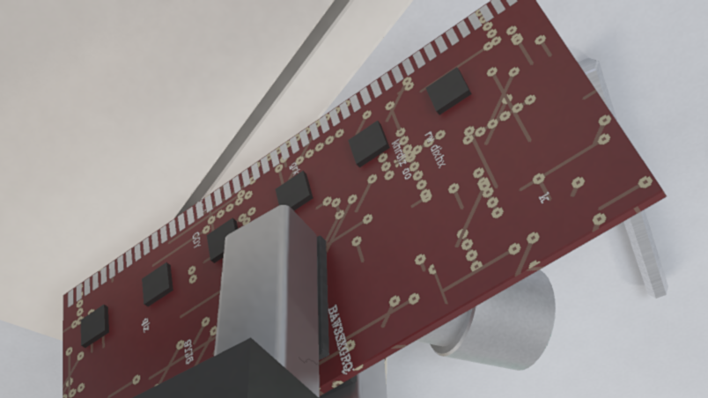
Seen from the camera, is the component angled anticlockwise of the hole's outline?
No
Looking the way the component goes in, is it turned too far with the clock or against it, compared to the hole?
With it
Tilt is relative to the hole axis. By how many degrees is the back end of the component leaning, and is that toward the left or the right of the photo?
6°, toward the right.
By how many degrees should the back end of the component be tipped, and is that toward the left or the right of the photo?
6°, toward the left.
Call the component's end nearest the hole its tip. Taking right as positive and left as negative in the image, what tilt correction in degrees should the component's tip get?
6°
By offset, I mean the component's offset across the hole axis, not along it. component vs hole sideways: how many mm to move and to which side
3.3 mm, right
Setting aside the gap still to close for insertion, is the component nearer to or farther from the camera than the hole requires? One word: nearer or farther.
farther
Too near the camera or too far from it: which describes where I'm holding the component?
Too far from it.
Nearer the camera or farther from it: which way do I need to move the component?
Nearer the camera.
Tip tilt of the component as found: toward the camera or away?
As found, the tip is tilted 2° toward the camera.
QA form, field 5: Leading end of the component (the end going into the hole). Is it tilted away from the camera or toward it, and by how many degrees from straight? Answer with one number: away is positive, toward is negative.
-2°
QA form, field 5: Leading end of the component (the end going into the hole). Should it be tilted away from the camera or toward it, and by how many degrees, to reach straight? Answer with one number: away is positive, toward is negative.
2°
